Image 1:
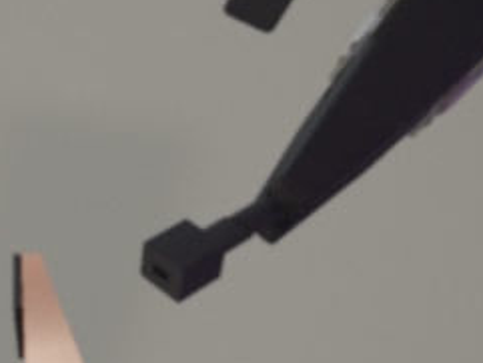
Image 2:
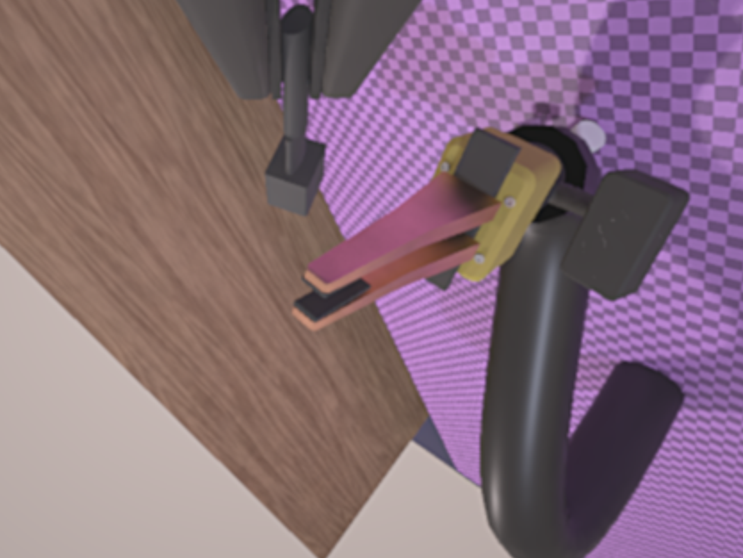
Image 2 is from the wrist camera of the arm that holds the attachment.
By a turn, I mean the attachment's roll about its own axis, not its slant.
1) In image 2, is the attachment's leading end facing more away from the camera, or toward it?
Away

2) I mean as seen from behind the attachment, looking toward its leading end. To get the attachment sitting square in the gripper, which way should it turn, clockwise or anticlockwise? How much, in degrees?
Anticlockwise, 22°

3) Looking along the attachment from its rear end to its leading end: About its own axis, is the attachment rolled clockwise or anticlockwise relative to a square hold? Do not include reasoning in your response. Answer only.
Clockwise

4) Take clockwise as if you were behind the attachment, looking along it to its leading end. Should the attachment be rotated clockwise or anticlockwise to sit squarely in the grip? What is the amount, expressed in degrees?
Anticlockwise, 22°
